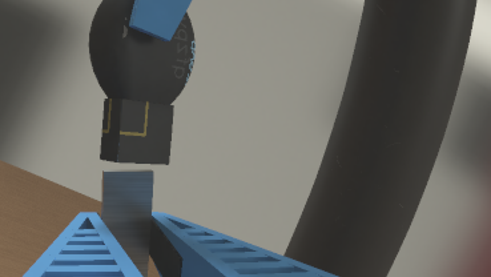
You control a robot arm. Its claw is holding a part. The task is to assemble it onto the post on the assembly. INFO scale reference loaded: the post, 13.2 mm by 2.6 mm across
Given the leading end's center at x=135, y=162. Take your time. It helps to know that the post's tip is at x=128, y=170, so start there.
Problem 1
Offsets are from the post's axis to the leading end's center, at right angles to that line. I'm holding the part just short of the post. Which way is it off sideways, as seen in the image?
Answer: Right.
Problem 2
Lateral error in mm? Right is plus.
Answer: 2 mm
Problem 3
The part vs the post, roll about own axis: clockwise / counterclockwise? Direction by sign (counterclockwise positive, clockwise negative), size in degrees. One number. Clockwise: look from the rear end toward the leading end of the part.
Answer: 27
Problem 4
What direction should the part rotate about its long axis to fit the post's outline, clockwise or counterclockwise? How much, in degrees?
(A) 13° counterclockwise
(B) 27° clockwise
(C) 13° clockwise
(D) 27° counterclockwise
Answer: B
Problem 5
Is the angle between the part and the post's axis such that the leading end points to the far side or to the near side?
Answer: Near side
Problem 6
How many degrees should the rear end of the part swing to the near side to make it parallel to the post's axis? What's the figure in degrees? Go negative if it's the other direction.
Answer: 6
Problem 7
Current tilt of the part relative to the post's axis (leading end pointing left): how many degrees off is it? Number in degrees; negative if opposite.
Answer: 3
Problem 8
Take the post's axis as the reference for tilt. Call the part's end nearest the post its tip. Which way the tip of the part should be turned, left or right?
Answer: It should be turned to the right.
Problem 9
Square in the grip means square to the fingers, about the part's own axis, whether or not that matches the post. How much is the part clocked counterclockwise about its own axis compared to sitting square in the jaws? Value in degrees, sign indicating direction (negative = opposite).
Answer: 27
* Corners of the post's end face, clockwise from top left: x=102, y=169, x=151, y=169, x=153, y=171, x=104, y=171
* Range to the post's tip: 14.7 cm
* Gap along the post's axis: 2 mm
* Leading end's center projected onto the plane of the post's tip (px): x=134, y=170
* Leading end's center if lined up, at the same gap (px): x=128, y=162
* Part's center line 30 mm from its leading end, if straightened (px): x=137, y=44
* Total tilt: 6°
